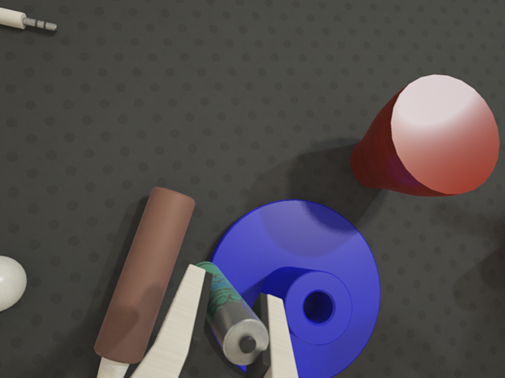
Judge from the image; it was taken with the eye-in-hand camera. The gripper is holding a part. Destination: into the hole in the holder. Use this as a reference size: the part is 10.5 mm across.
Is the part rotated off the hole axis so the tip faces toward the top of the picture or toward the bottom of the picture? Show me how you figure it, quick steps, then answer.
Tip at (203, 276)
30 mm back along its center line: (229, 315)
If it were straight, that would be at (214, 285)
The difference has a component of 32.0 px toward the bottom of the picture
At about 4.13 px/mm, that's 32.0 / 4.13 = 7.7 mm
Its back end leans asin(7.7 / 30) = 15° that way, so its tip points toward the top of the picture
=> Up
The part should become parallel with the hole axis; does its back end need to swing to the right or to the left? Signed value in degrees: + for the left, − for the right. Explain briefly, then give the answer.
Tip at (203, 276)
30 mm back along its center line: (229, 315)
If it were straight, that would be at (214, 285)
The difference has a component of 15.5 px to the right
At about 3.98 px/mm, that's 15.5 / 3.98 = 3.9 mm
Its back end leans asin(3.9 / 30) = 7° that way, so its tip points to the left
=> 7
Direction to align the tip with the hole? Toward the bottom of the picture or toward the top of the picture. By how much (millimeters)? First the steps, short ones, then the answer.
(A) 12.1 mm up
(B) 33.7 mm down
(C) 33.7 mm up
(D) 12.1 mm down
Tip at (203, 276), hole at (319, 307)
Gap along the axis ≈ 7.7 mm
Pushed straight in, it lands at (201, 275)
Its miss has a component of 35.3 px toward the top of the picture
Scale that way ≈ 2.91 px/mm
Offset = 35.3 / 2.91 = 12.1 mm
=> D
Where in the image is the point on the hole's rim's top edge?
(318, 291)
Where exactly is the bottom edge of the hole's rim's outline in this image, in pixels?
(319, 324)
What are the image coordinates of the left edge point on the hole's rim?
(304, 308)
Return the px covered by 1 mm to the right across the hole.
2.6
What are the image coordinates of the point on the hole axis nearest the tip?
(327, 310)
